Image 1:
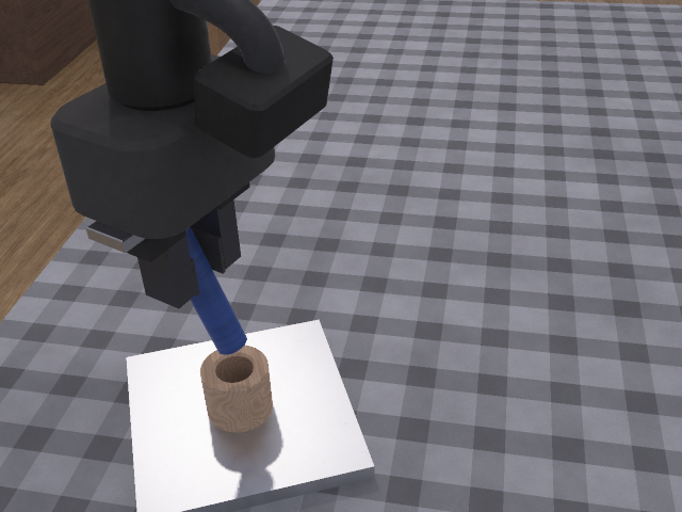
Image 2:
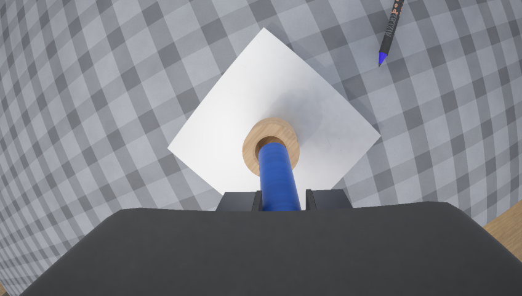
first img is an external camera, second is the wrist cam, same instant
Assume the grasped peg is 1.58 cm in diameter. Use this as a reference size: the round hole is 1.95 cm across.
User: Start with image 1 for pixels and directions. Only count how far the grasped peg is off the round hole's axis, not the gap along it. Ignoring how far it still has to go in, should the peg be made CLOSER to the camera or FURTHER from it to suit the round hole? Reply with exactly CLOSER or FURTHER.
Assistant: FURTHER
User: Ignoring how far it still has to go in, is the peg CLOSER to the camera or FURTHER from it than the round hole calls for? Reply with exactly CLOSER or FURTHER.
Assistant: CLOSER
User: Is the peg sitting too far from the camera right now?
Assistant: No
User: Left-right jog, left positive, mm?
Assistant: 1 mm
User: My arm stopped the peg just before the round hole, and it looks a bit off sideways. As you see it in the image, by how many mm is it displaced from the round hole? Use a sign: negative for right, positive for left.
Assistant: -1 mm
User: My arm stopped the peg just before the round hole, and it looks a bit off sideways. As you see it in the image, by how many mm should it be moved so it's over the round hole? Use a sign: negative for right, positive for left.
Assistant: +1 mm
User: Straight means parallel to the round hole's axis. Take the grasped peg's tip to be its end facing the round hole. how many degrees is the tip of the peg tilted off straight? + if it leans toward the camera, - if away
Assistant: +7.9°
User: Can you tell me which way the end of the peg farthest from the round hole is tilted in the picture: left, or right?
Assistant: Left
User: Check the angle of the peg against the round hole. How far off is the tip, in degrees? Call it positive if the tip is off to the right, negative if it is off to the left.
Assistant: +16.1°
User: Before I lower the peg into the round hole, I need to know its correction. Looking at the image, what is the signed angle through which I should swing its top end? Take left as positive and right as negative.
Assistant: -16.1°
